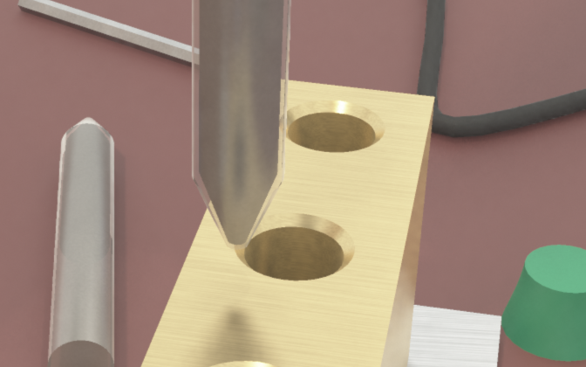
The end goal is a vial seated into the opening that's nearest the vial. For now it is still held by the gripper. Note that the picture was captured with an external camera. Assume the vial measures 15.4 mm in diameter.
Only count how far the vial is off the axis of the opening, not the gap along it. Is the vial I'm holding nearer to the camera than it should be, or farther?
It's nearer than it should be.
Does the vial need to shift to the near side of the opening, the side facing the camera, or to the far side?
far
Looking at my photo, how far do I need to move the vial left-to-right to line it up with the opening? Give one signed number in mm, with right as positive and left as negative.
+10 mm
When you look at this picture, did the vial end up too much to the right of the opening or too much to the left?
left
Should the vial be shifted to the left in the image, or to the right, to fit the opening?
It should be shifted to the right.
